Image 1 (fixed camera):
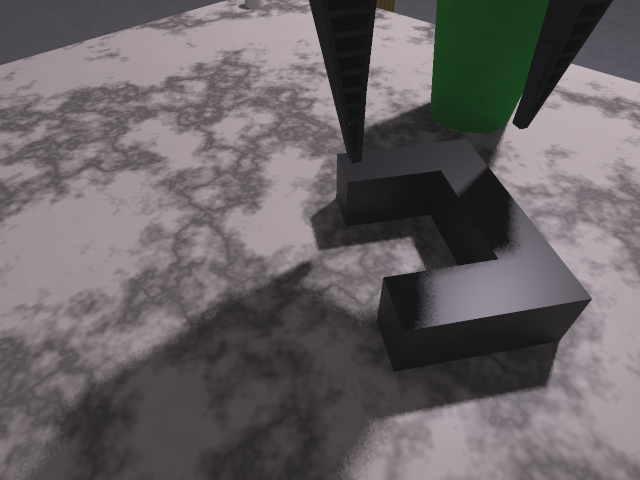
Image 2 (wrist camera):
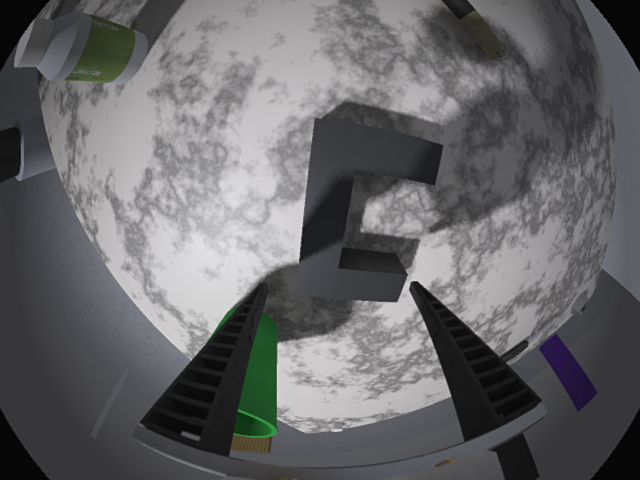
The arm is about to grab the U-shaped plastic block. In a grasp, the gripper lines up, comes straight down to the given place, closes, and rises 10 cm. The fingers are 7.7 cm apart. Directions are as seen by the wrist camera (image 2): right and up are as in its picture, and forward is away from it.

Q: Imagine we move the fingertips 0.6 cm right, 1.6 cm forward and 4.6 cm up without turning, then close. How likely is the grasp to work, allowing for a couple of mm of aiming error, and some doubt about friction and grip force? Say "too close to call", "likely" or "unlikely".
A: likely
